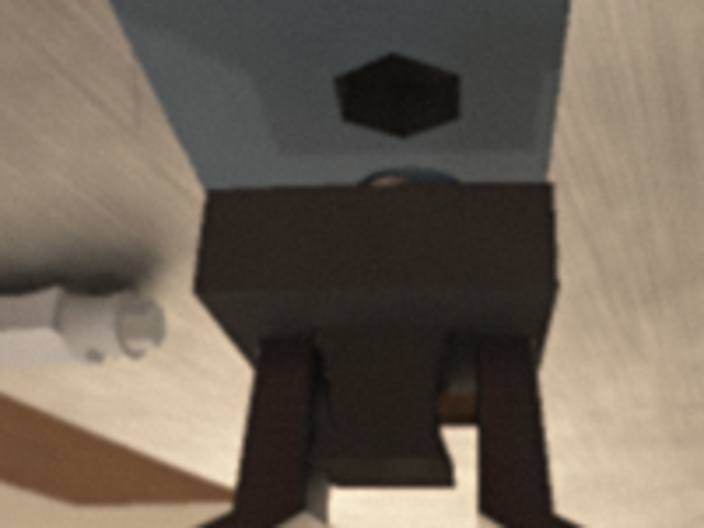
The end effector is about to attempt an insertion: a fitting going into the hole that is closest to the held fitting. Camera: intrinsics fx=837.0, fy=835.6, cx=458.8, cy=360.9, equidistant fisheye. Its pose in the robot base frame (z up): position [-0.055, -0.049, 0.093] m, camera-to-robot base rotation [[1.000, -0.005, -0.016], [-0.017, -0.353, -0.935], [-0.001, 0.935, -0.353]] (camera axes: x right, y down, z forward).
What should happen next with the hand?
Swing the fitting's back end 2.1 degrees closer to the camera, pivoting on its tip. Shift the fitting 4.0 mm closer to the camera. Then slide it straight in.
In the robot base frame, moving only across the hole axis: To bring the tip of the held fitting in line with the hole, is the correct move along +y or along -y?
+y
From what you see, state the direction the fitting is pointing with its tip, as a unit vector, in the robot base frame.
[0.00, 0.04, -1.00]
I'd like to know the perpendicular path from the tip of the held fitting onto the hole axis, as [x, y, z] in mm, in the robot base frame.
[0.2, 4.0, 0.0]
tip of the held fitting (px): (395, 200)
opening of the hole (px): (398, 98)
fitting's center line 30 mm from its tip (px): (388, 402)
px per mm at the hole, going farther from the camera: 4.1
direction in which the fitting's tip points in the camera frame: [0.00, -0.95, 0.32]
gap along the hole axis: 15.7 mm
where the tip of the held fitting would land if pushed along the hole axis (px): (399, 114)
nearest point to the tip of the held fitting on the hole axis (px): (394, 185)
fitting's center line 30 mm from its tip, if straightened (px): (387, 399)
